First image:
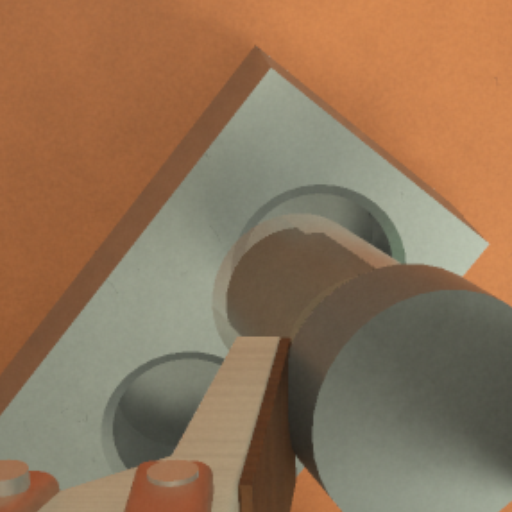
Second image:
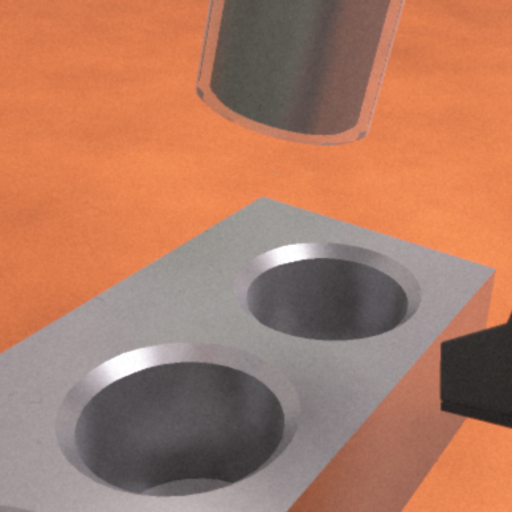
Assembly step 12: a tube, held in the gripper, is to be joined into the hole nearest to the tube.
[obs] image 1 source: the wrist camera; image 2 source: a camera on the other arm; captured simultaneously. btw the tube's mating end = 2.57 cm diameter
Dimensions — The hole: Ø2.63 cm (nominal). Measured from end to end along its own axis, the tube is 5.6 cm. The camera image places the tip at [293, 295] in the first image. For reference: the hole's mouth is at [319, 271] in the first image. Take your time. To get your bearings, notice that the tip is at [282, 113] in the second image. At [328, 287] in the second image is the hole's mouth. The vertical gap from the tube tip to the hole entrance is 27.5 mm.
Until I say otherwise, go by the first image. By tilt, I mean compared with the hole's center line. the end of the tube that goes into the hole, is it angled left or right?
left
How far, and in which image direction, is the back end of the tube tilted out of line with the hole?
11° to the right
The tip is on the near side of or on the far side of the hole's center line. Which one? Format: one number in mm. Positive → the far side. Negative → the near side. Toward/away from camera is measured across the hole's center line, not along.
-6
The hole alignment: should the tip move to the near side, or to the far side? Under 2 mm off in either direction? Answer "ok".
Far side
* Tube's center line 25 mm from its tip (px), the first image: [349, 342]
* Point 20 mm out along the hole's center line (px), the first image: [335, 305]
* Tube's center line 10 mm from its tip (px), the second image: [297, 45]
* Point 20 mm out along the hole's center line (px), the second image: [334, 172]
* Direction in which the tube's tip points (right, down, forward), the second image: [-0.27, 0.84, 0.48]
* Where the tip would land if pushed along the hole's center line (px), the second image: [280, 275]
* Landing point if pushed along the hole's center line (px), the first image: [276, 249]
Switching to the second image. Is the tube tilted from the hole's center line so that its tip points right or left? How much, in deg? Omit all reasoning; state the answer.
11° left
